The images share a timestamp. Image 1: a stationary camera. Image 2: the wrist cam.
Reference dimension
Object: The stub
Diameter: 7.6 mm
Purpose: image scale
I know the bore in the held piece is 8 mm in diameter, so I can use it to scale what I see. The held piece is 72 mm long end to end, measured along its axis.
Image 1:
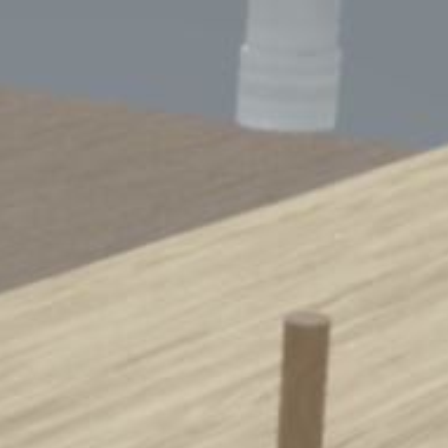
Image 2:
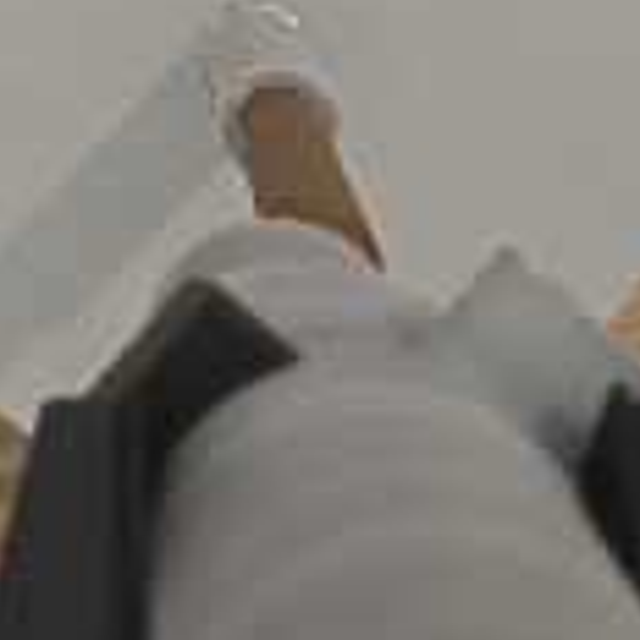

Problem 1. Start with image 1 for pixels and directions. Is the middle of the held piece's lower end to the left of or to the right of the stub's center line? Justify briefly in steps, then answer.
Leading end at (285, 124), stub at (307, 318)
Gap along the axis ≈ 30.1 mm
Pushed straight on, it lands at (274, 322)
Its miss has a component of 32.6 px to the left
Scale that way ≈ 6.28 px/mm
Offset = 32.6 / 6.28 = 5.2 mm
Final answer: left

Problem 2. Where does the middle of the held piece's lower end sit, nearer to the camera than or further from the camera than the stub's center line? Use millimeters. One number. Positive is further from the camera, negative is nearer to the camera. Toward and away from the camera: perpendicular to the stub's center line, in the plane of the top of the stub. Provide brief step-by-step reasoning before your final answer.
Image 1: leading end at (285, 124), stub at (307, 318)
Image 2: leading end at (272, 344), stub at (326, 266)
Let g be the gap along the axis, d the offset away from image 1's camera, and s the offset to the right in image 1
s ≈ -5.2 mm
In image 1 it looks 28.1 mm out along the axis: 0.96 g + 0.28 d = 28.1
In image 2 it looks -4.4 mm across the axis (right is positive): 0.94 d + 0.34 s = -4.4
Solving: g = 30.1 mm, d = -2.8 mm
Final answer: -2.8

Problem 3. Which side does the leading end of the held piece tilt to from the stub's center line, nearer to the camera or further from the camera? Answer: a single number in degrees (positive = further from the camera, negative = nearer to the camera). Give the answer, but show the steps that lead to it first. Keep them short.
If it were straight, the held piece would be seen about 79° from end-on
It's seen about 81° from end-on
Its back end leans 81 - 79 = 2° further from the camera, so its leading end points nearer to the camera
Final answer: -2
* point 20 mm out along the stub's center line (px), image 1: (315, 189)
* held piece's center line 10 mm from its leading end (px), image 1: (290, 53)
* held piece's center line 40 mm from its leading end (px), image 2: (363, 590)
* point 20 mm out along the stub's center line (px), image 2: (352, 339)
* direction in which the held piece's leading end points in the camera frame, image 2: [0.00, -0.07, 1.00]
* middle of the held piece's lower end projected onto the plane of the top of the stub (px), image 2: (247, 232)

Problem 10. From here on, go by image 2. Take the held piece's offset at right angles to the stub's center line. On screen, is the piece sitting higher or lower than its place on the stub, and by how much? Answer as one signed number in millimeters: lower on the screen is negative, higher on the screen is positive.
+2.3 mm

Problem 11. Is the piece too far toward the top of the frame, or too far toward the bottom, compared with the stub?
Too far toward the top
